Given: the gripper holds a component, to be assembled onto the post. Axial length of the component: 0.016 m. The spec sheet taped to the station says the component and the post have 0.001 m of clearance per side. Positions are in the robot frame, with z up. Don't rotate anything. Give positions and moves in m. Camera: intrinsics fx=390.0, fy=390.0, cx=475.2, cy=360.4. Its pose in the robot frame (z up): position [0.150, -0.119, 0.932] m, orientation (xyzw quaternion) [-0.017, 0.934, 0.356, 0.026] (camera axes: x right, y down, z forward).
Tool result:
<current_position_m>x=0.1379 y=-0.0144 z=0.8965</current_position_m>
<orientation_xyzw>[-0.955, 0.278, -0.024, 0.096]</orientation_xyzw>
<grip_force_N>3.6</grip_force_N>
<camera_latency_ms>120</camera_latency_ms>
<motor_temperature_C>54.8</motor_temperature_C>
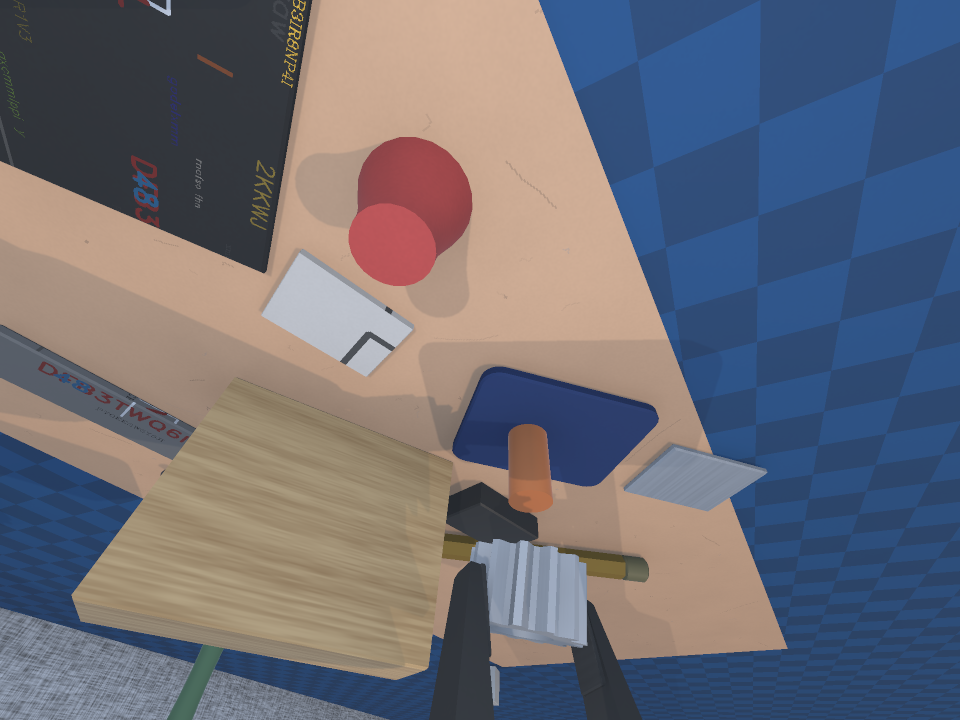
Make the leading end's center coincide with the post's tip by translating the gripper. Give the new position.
x=0.1367 y=-0.0164 z=0.8822
